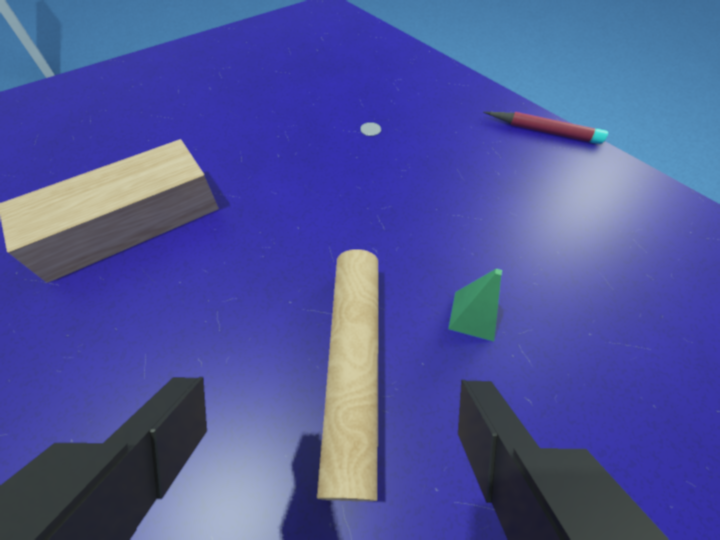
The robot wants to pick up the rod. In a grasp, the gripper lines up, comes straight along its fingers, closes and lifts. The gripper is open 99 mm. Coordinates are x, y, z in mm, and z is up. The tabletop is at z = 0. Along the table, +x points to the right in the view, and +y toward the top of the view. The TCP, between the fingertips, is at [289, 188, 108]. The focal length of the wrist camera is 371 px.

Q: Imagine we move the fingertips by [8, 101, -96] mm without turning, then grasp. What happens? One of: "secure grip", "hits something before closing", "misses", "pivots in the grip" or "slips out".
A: secure grip

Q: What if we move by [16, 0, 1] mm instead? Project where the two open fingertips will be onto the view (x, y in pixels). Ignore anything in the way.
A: [246, 403] and [500, 406]

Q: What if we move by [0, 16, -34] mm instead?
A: [236, 388] and [438, 390]
